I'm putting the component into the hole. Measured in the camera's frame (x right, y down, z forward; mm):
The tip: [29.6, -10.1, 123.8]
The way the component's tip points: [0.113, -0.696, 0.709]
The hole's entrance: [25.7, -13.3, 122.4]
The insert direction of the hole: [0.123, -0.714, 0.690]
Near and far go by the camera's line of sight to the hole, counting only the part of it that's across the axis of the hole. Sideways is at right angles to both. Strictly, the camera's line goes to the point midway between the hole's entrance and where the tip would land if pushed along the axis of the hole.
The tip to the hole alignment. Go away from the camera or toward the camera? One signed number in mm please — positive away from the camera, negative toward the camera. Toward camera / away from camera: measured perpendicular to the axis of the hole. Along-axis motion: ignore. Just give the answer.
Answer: -4
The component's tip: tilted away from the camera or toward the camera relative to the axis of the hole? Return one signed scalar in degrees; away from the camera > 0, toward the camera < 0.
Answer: 1
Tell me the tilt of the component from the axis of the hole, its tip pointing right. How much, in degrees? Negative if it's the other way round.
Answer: -1
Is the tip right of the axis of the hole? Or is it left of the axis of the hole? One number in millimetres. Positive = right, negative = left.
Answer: 3
